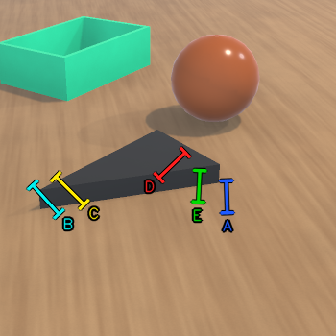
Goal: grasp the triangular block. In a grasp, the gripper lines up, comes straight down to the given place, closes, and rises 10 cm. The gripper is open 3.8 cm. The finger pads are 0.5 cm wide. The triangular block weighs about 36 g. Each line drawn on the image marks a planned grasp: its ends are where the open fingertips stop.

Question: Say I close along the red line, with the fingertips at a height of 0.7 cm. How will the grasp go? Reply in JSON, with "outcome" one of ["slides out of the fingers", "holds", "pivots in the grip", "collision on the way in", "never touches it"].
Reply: {"outcome": "collision on the way in"}
